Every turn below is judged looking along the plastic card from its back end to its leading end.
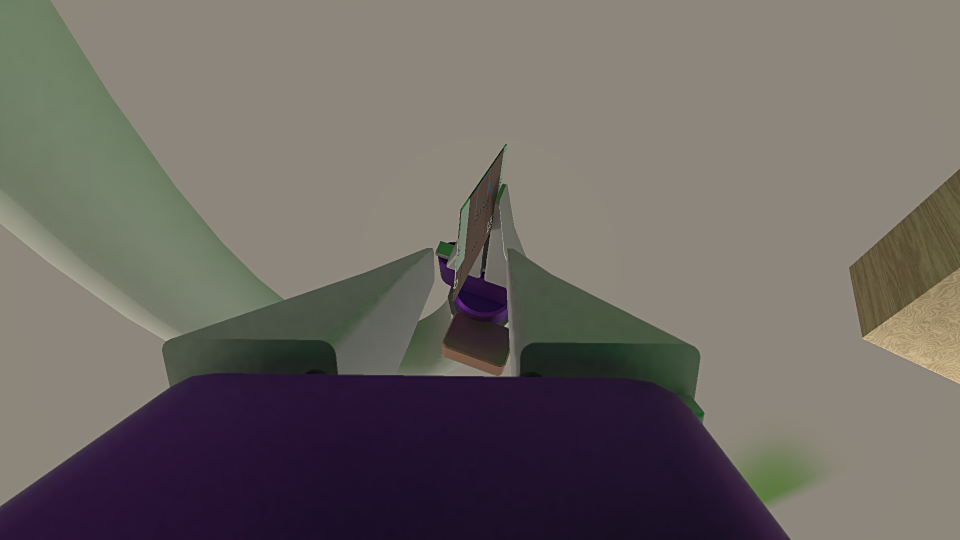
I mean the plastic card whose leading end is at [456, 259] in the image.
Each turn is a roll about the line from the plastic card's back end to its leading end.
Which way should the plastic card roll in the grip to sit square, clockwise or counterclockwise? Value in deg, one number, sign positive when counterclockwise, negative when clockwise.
+5
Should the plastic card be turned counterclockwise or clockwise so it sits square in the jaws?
counterclockwise
